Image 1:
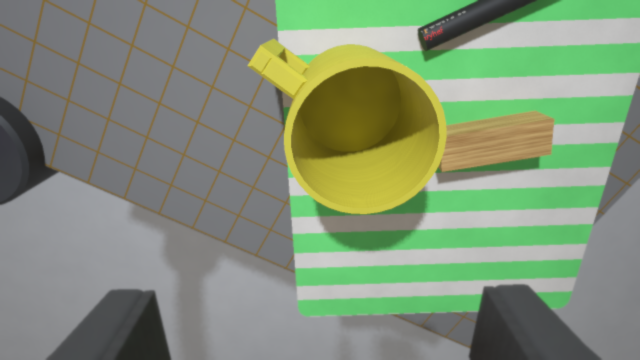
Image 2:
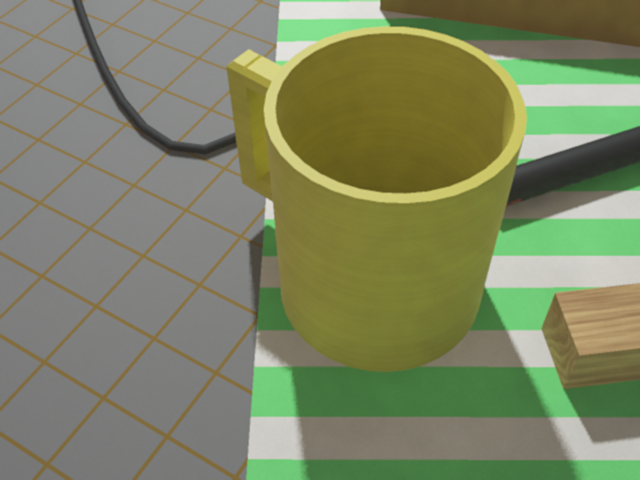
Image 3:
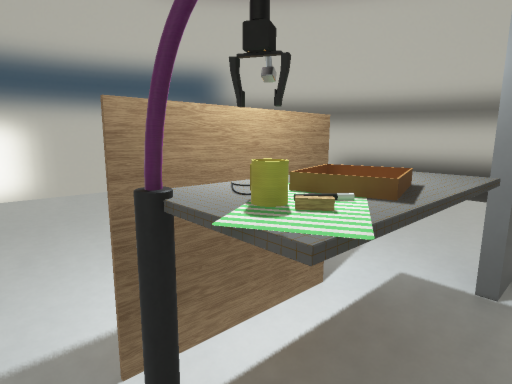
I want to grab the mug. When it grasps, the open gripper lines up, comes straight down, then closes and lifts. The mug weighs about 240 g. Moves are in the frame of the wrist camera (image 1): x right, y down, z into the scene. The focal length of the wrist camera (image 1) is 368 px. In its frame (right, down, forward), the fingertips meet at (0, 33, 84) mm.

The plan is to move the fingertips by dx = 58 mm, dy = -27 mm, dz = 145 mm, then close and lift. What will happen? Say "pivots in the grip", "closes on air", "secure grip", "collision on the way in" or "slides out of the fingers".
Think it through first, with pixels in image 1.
Open fingertips: (356, 189) and (469, 188)
Their height above the table: 65 mm
Way in: a finger hits the mug at (360, 212).
Answer: collision on the way in
